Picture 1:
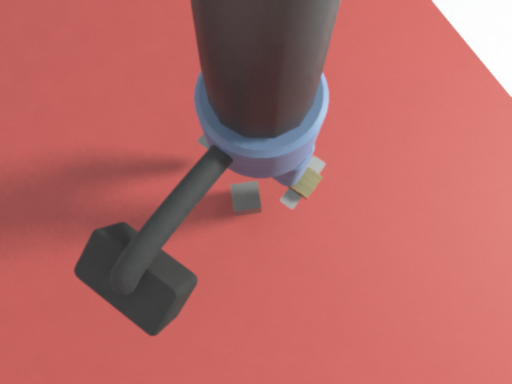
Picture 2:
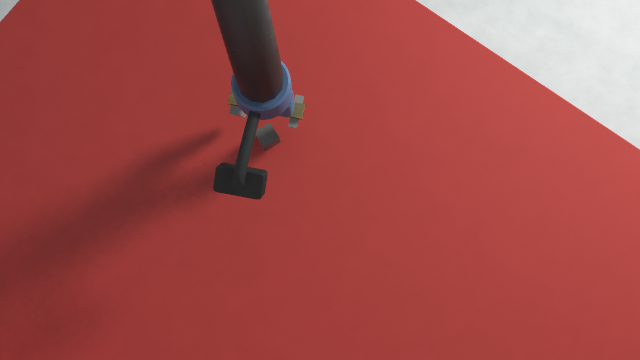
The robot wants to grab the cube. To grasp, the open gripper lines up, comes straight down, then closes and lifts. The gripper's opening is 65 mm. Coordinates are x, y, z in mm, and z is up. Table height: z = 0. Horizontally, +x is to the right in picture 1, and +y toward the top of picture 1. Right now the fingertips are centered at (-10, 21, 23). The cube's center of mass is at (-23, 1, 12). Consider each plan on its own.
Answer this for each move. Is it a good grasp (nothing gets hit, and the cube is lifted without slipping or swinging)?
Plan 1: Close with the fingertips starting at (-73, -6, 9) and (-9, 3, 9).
Yes
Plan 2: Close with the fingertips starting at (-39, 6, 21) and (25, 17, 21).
Yes
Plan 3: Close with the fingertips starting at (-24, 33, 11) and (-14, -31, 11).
Yes
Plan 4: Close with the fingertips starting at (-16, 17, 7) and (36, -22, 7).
No
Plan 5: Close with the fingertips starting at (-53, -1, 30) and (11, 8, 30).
No
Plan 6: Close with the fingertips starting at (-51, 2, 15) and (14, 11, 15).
Yes
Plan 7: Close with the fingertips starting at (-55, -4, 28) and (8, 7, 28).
No
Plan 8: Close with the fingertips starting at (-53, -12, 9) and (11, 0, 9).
Yes
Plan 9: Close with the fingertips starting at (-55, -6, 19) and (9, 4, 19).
Yes
